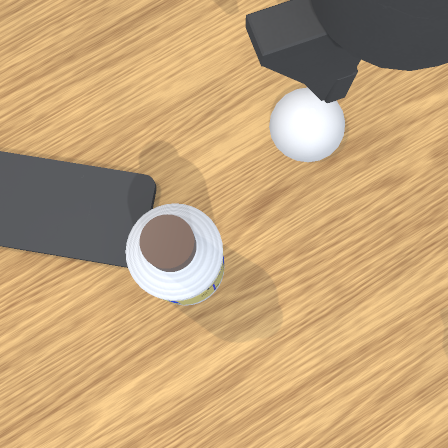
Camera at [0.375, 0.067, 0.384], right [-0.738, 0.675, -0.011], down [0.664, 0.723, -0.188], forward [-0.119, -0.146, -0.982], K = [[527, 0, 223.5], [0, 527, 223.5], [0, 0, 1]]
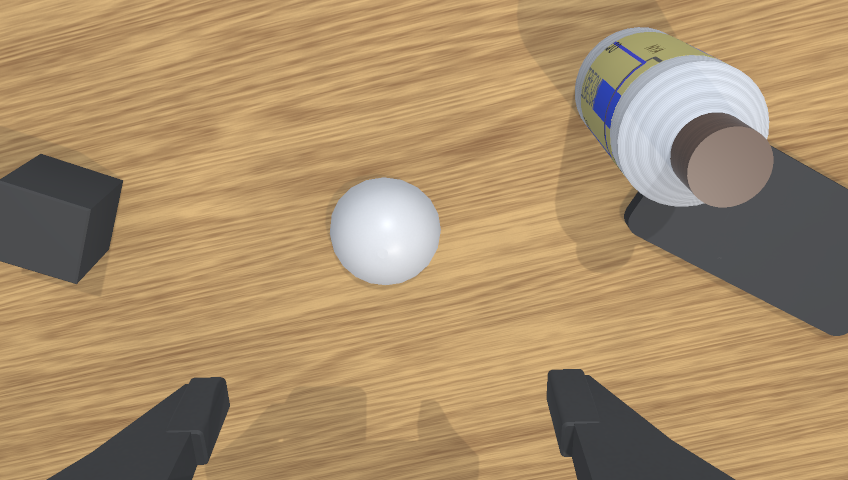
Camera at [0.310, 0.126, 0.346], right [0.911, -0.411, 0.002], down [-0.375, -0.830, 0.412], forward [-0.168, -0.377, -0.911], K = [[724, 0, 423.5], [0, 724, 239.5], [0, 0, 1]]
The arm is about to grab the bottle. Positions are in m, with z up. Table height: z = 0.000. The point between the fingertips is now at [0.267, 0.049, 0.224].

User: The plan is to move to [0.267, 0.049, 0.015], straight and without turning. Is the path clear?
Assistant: Yes.

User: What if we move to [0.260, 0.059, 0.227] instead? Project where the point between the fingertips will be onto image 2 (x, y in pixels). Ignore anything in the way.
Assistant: [334, 367]

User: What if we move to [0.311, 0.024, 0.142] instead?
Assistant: [561, 242]

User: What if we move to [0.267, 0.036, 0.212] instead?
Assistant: [414, 399]

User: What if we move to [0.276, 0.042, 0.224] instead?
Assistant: [442, 397]

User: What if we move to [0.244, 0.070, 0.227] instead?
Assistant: [233, 355]

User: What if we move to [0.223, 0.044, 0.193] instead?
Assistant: [248, 385]

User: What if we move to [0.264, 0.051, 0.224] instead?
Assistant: [369, 382]
